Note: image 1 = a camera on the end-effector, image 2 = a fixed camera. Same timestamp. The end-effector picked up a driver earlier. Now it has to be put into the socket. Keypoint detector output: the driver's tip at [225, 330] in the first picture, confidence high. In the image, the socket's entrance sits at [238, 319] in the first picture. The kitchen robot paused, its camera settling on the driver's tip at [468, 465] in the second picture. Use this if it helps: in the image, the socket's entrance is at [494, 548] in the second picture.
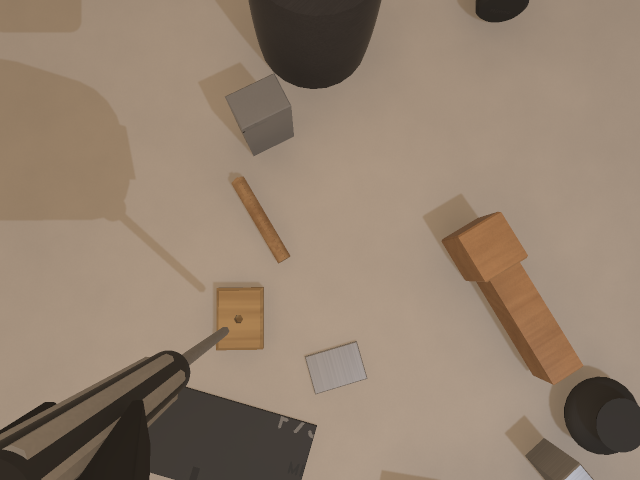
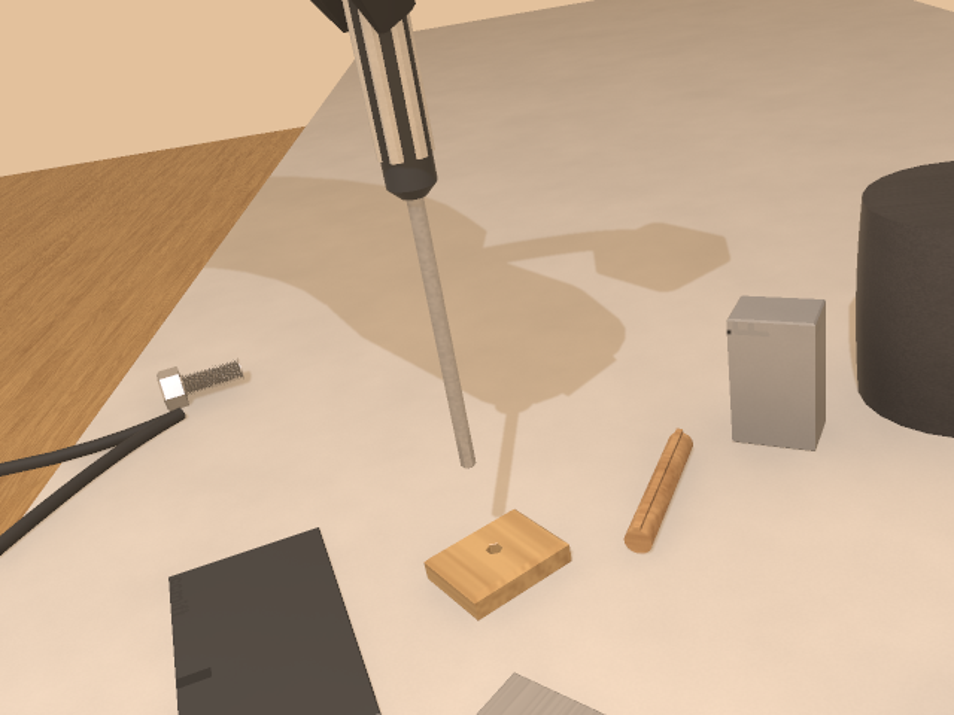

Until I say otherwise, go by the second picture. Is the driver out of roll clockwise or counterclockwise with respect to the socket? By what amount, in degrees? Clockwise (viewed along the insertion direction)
Can't tell exactly from this view: somewhere between 4° clockwise and 26° counterclockwise. A closer look or another angle would help.
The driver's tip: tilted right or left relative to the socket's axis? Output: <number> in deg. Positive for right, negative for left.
0
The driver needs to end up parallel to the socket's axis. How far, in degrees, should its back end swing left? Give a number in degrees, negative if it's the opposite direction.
0
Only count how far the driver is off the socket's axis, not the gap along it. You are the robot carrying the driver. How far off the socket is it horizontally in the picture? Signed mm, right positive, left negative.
-3 mm
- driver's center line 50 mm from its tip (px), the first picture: [197, 351]
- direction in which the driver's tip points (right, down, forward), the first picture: [-0.03, 0.08, 1.00]
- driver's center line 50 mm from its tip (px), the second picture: [435, 301]
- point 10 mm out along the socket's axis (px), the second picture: [488, 520]
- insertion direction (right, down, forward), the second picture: [0.16, 0.88, 0.45]
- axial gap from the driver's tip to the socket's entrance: 30 mm
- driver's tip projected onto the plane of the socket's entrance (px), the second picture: [485, 549]
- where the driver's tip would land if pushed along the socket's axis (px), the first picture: [235, 322]
